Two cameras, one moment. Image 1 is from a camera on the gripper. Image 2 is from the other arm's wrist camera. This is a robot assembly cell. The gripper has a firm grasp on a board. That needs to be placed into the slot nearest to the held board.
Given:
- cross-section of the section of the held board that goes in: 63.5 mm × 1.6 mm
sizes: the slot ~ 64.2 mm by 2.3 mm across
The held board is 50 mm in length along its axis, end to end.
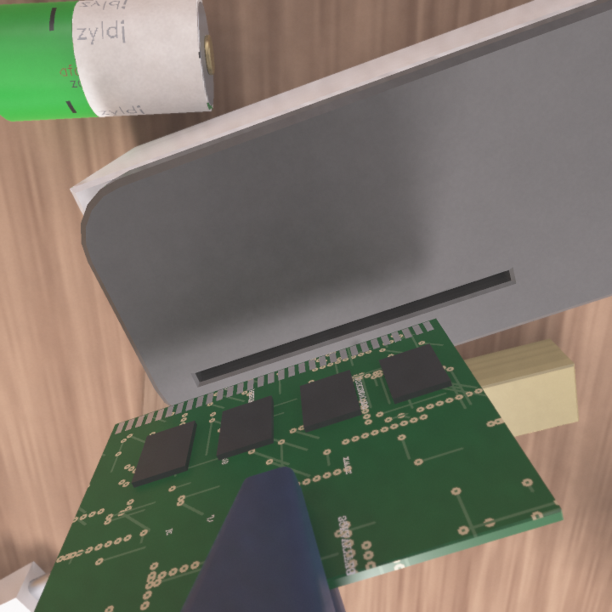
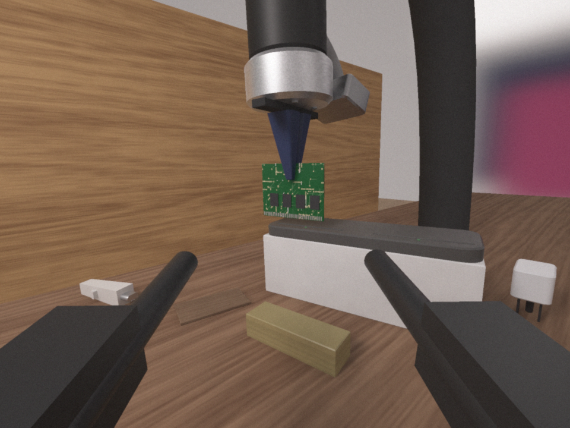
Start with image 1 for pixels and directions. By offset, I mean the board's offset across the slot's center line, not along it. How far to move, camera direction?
4 mm toward the camera.

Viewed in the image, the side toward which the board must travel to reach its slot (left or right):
Right

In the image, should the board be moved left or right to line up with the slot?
Right
